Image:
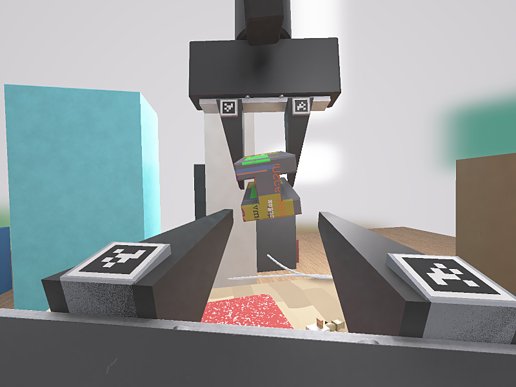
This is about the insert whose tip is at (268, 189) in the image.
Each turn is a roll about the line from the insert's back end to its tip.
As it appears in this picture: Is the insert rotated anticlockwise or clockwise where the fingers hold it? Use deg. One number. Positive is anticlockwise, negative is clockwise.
7.2
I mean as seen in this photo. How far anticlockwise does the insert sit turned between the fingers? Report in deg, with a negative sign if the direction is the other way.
7.2
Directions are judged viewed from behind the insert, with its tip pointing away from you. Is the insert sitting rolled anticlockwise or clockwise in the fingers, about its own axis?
clockwise
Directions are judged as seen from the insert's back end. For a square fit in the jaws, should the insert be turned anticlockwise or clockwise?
anticlockwise
